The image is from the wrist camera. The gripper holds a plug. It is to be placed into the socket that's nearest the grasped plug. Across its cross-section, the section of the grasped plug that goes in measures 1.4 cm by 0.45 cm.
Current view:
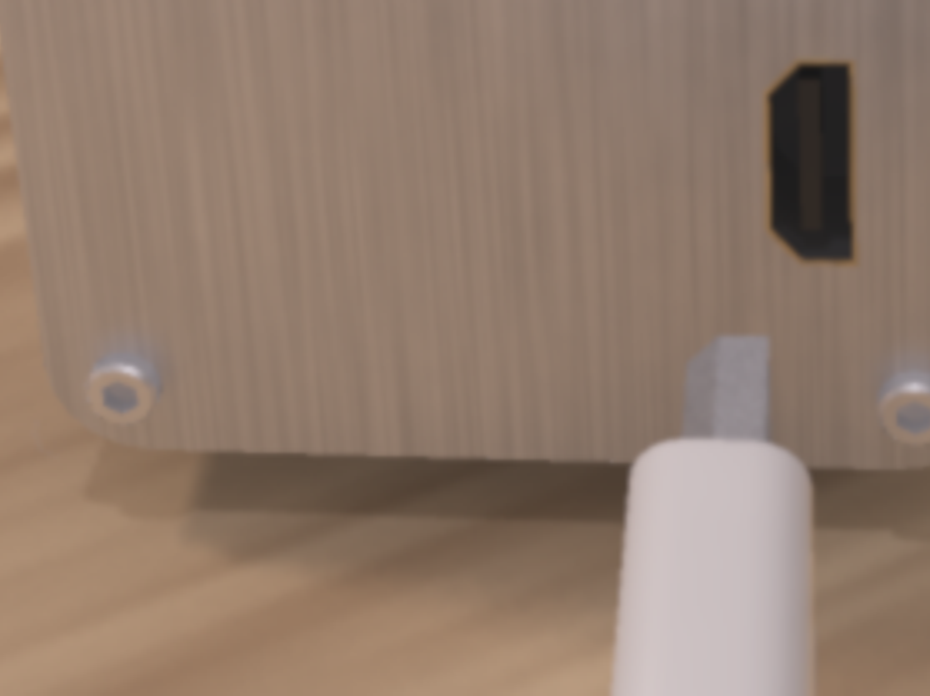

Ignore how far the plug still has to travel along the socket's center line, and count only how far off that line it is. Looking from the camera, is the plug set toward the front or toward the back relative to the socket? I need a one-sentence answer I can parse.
It is set toward the back.

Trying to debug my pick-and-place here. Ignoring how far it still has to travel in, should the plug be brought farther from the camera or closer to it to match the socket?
Closer

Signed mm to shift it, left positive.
-4.0 mm

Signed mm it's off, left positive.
4.0 mm

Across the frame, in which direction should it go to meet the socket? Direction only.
right

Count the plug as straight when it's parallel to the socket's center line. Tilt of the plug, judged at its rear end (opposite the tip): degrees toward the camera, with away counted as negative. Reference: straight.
-7°
